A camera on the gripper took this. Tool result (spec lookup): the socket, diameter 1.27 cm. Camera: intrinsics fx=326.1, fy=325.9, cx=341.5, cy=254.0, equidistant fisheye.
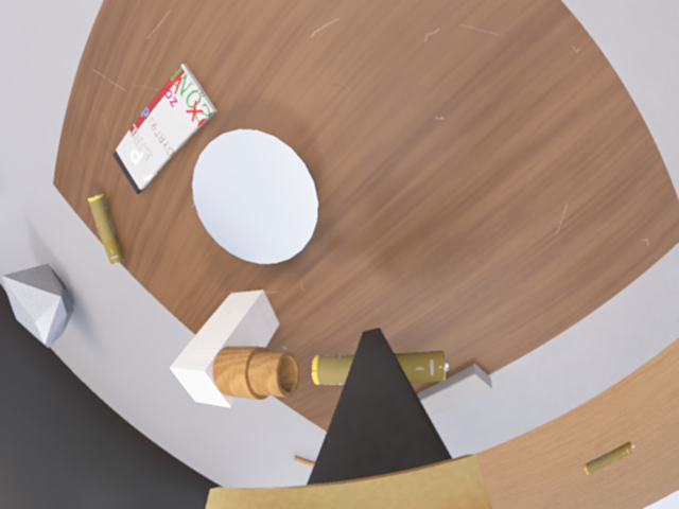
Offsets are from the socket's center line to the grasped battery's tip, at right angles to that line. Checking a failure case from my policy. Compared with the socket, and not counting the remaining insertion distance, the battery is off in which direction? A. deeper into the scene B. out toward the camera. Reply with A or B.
B
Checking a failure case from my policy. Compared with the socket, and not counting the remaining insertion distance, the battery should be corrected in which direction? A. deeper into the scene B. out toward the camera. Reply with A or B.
A
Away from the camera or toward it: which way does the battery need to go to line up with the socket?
away
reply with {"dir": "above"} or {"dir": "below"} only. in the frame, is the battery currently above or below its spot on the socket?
{"dir": "above"}
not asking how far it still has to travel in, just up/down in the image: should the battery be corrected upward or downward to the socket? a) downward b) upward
a
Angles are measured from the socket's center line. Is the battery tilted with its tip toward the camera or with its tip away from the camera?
It's tilted 8° with its tip toward the camera.
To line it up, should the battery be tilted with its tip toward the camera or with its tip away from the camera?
Tilt it 8° with its tip away from the camera.
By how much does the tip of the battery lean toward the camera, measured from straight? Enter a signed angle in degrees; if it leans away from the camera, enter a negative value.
8°
